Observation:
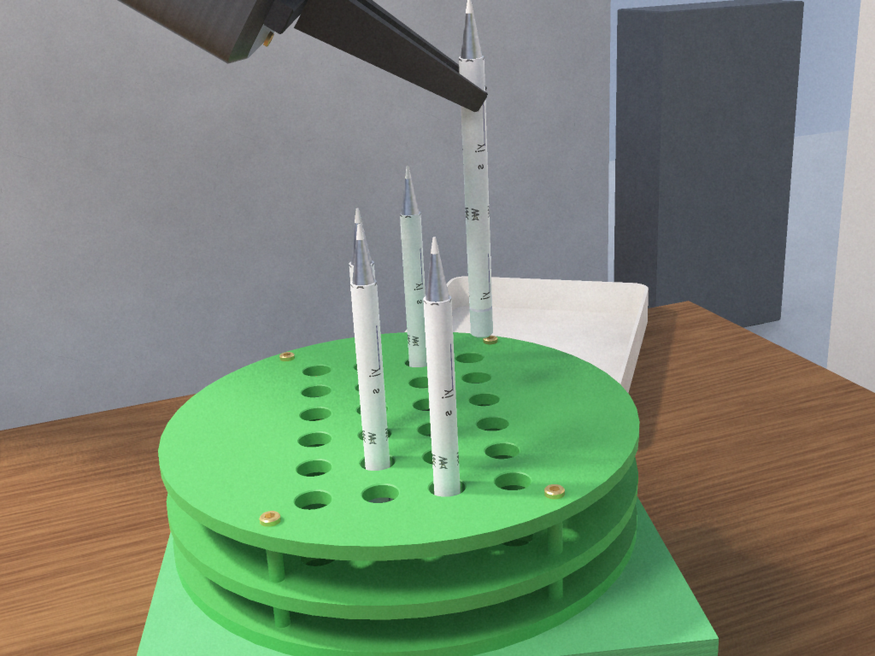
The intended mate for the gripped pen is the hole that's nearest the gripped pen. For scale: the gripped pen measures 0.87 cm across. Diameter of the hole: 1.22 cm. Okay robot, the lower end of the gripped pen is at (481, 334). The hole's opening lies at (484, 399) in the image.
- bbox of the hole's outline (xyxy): [468, 392, 499, 405]
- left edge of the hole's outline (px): (468, 399)
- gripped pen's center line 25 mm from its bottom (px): (479, 274)
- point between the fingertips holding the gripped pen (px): (482, 99)
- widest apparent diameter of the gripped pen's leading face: 17 px
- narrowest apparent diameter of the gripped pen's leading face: 7 px
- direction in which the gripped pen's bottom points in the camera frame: [0.05, 0.91, 0.42]
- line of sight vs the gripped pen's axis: 64 degrees
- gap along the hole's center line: 27.9 mm
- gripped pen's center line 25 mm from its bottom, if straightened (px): (479, 272)
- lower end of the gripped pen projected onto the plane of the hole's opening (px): (484, 400)
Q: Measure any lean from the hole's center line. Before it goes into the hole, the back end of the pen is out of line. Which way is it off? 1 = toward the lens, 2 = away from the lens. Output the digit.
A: 1
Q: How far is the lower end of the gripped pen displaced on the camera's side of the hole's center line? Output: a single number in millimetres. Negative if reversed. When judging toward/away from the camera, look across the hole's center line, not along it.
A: 1.3
